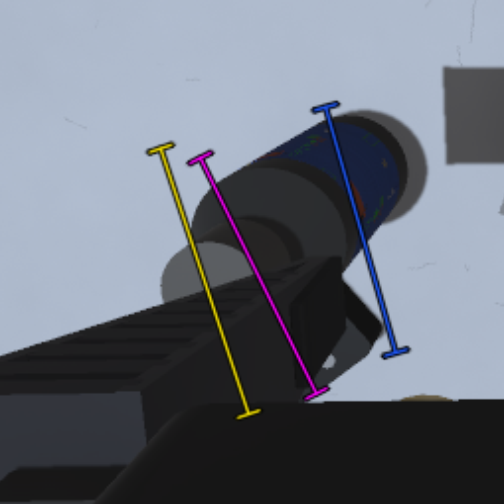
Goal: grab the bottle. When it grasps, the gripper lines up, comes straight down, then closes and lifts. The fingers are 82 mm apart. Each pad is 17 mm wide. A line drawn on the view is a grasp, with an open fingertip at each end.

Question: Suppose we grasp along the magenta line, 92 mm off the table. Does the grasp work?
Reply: Yes
